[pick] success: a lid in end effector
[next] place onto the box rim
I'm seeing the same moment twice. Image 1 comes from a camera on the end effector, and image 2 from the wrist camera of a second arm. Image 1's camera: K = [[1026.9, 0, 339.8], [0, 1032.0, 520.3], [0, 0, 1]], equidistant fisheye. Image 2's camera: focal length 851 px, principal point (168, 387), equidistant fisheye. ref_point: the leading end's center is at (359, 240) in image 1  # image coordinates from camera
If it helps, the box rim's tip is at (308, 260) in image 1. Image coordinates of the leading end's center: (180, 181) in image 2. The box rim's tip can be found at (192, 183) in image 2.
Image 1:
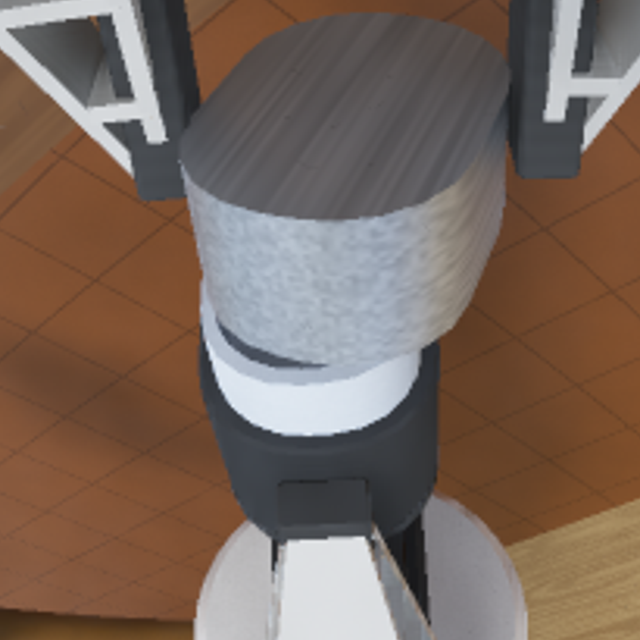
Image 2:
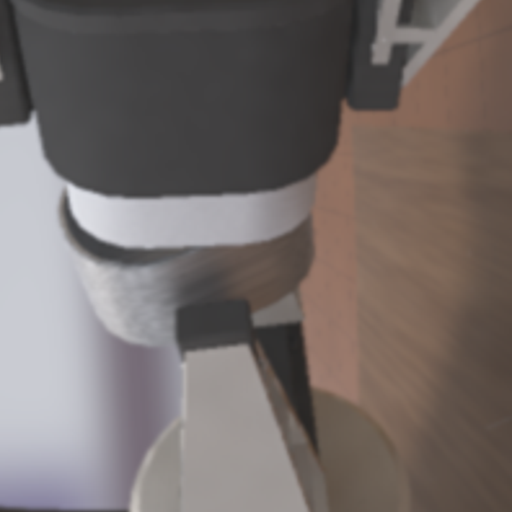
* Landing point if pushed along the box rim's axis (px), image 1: (361, 269)
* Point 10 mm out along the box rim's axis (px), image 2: (194, 232)
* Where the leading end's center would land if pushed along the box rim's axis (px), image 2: (178, 156)
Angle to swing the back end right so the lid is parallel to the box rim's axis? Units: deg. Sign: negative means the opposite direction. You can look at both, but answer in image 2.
-8.1
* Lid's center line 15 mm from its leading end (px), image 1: (352, 130)
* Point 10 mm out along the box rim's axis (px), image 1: (300, 202)
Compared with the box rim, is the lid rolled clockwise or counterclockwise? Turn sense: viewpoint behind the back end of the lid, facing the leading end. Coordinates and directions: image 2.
Clockwise
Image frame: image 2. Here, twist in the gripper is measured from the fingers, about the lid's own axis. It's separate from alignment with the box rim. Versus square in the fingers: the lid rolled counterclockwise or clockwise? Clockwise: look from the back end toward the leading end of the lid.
Clockwise
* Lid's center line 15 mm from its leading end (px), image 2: (196, 247)
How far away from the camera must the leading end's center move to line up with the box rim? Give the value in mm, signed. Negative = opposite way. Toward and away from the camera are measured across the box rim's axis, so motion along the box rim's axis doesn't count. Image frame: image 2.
-6.2
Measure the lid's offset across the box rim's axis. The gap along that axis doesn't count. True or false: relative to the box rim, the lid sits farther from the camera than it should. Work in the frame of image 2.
True
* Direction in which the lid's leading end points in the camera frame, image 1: [0.06, 0.57, 0.82]
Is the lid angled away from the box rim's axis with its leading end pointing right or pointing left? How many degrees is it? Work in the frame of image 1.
Left, 1.3°
